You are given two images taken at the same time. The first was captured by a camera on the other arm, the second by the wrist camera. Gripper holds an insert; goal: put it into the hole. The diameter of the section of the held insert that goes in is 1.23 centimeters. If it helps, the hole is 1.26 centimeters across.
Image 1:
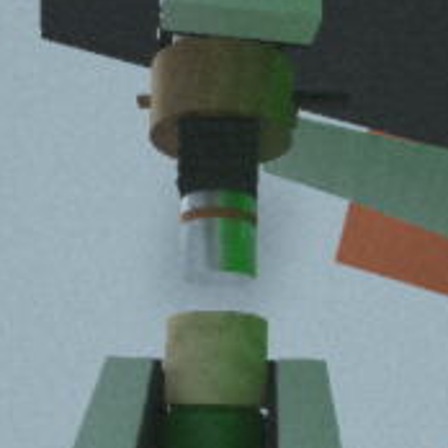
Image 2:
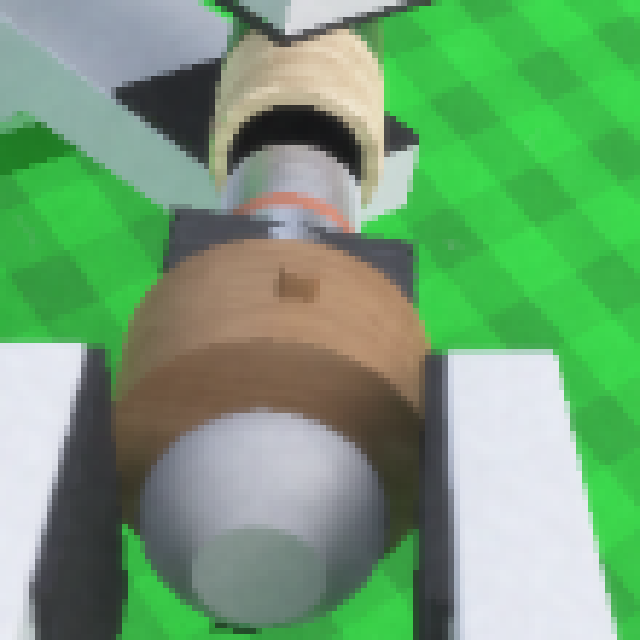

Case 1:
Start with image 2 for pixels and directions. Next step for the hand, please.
It's lined up and straight, so slide it straight in.
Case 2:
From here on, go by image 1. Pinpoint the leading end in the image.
(217, 279)
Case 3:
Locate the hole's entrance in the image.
(217, 319)
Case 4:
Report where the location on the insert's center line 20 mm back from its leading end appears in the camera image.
(220, 160)
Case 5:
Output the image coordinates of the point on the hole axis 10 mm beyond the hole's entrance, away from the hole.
(218, 257)
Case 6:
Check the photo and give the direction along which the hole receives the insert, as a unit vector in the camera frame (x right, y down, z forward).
[-0.01, 0.98, -0.18]
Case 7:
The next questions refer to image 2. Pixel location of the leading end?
(292, 201)
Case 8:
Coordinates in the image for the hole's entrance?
(295, 163)
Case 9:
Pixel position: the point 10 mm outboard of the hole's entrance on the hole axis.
(290, 224)
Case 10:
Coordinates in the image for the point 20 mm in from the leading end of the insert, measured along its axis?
(280, 339)
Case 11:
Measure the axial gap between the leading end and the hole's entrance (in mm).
6
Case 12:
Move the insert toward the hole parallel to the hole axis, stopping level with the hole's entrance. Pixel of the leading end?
(295, 163)
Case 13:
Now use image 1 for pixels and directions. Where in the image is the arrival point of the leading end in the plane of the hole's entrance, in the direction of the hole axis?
(216, 319)
